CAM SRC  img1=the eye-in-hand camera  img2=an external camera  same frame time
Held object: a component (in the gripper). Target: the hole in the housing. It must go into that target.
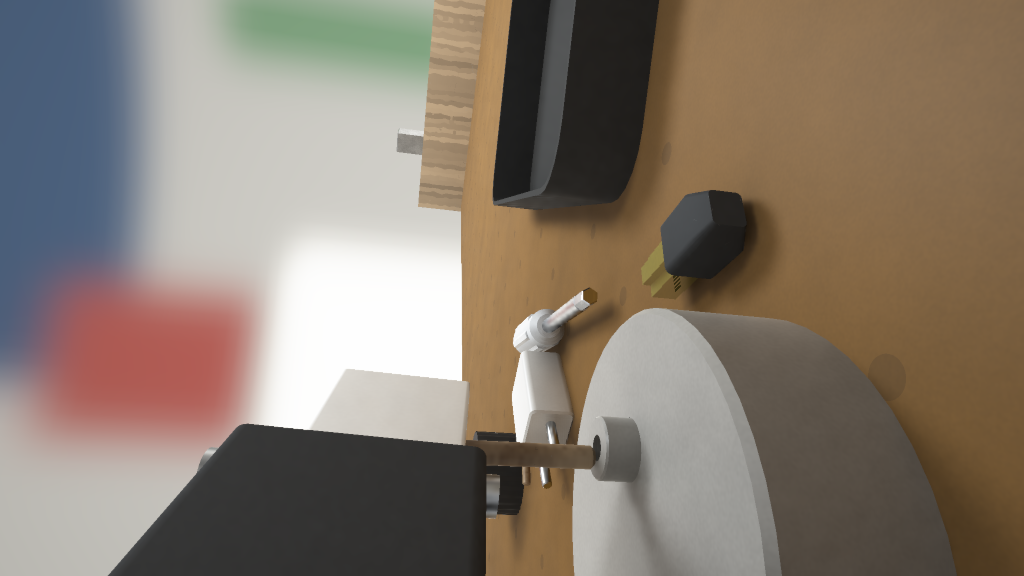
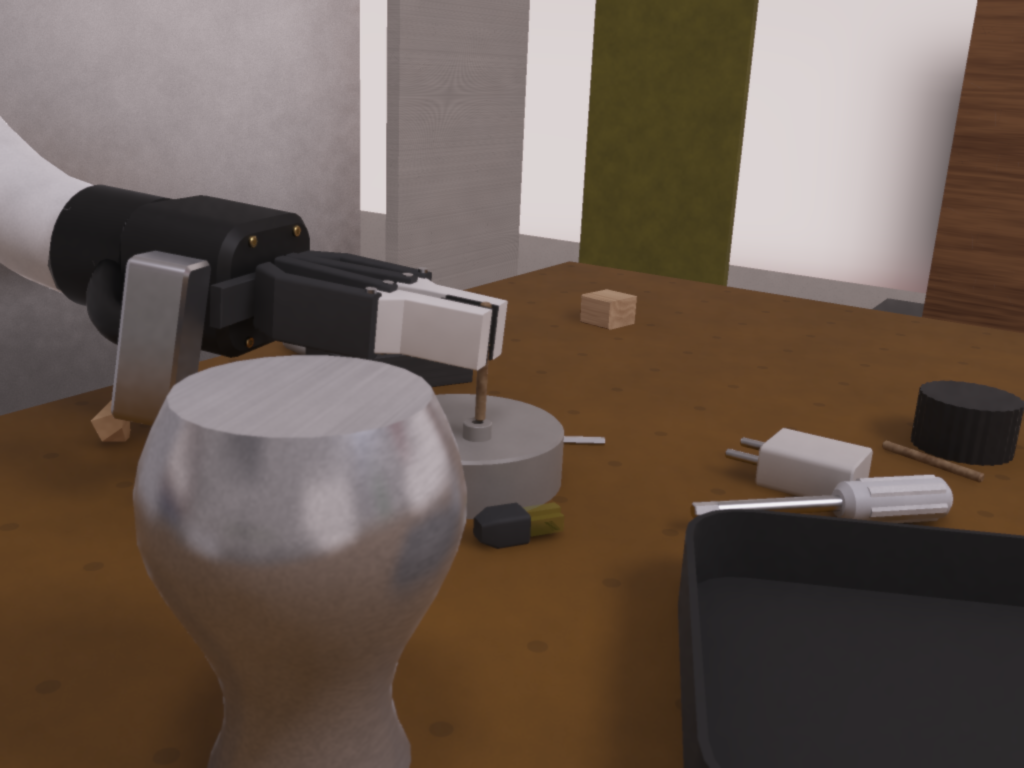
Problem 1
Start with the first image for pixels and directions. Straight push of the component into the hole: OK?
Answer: Not yet. Shift the component 2 mm toward the top of the picture and 1 mm to the near side. Then push it straight in.
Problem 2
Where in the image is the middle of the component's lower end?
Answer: (593, 457)
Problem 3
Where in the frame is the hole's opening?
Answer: (596, 447)
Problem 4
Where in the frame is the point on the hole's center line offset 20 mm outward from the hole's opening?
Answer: (496, 442)
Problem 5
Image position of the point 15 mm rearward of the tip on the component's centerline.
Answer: (519, 454)
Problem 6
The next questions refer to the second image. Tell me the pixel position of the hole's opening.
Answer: (477, 422)
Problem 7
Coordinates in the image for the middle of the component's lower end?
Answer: (479, 420)
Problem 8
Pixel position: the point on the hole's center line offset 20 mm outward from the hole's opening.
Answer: (479, 377)
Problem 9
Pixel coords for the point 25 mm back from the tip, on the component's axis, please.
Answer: (482, 363)
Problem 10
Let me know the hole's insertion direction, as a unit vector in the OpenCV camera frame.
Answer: [-0.04, 0.95, 0.30]
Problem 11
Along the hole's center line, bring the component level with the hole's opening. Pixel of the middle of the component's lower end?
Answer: (479, 420)
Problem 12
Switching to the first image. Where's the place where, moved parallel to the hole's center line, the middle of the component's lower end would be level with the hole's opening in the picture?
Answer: (594, 457)
